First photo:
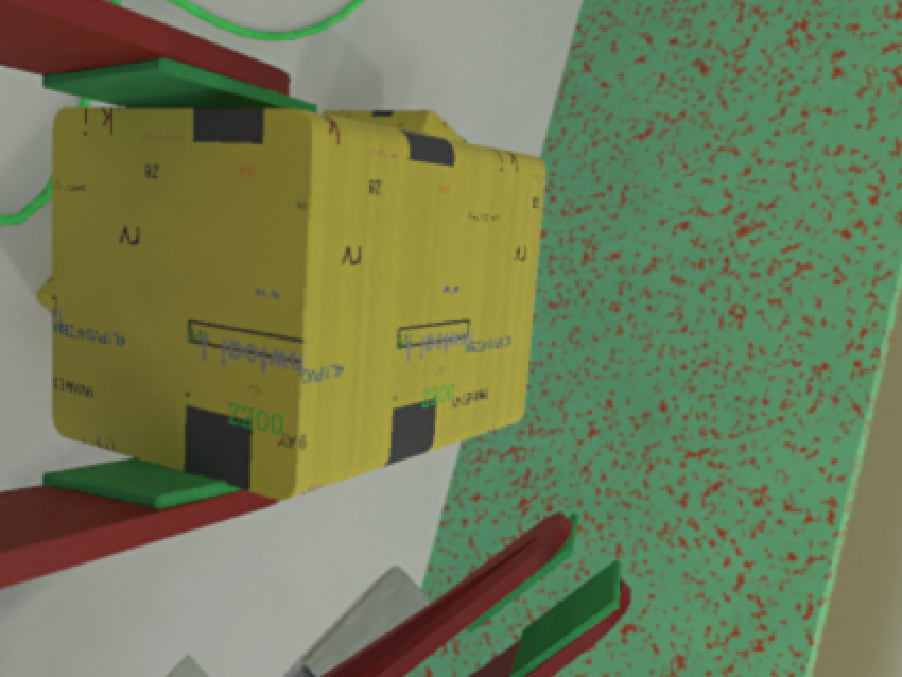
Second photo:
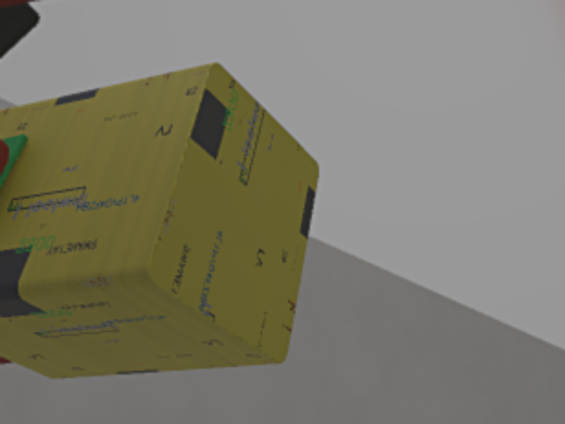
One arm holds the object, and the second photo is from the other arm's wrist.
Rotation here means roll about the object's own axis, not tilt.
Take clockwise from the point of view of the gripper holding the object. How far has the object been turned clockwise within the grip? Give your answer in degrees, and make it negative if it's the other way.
5
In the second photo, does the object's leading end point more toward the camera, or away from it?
toward
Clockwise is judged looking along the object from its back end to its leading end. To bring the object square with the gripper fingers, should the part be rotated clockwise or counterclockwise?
counterclockwise
